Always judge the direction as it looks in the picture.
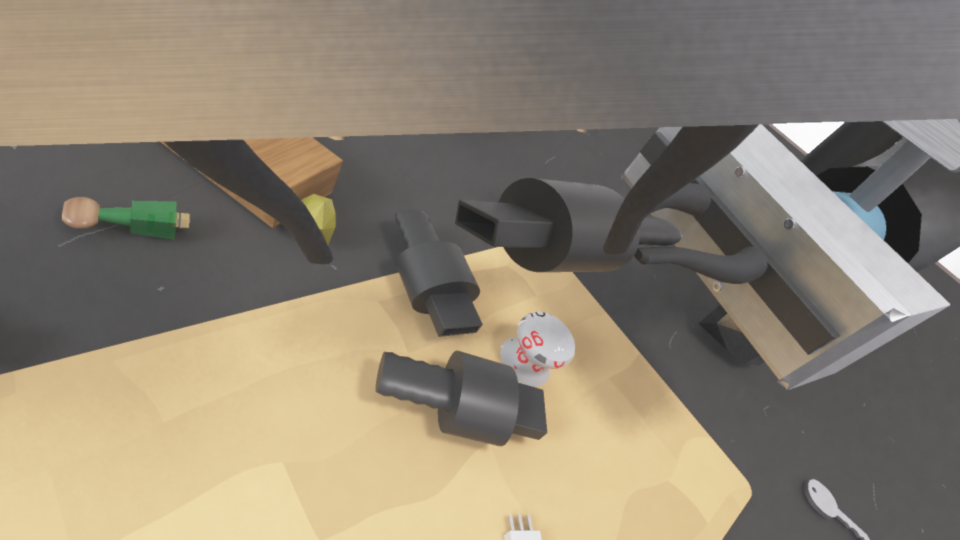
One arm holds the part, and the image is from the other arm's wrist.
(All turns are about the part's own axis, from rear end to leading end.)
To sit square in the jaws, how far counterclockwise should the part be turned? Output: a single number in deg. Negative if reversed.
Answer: -30
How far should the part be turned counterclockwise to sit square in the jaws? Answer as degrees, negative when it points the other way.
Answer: -30
